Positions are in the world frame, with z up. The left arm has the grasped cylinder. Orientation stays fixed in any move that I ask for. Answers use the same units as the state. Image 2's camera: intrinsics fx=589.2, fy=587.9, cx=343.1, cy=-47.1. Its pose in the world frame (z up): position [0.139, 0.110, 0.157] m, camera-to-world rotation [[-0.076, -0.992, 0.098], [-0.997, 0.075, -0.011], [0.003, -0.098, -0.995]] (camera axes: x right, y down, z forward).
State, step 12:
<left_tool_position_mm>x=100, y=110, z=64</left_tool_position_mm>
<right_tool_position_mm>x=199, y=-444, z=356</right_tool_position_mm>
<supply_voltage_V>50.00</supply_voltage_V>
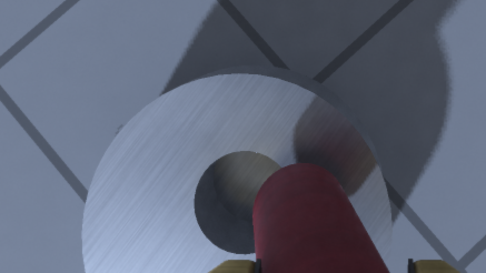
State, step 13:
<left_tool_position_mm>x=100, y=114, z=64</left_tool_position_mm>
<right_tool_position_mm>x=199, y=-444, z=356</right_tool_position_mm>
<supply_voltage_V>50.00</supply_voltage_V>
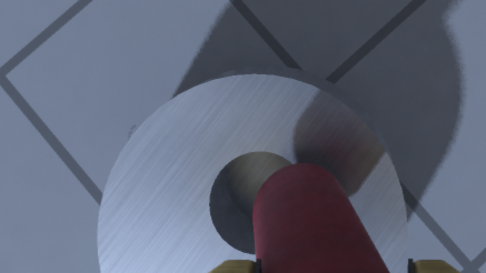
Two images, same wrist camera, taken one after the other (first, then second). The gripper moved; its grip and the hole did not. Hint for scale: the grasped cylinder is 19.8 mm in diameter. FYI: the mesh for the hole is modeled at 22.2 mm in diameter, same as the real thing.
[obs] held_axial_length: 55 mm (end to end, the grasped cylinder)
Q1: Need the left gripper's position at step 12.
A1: x=100, y=110, z=64

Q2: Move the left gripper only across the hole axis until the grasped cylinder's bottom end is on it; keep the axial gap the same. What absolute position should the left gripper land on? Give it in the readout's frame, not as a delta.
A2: x=100, y=124, z=64

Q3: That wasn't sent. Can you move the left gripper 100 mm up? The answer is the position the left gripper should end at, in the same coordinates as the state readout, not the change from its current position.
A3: x=100, y=114, z=164
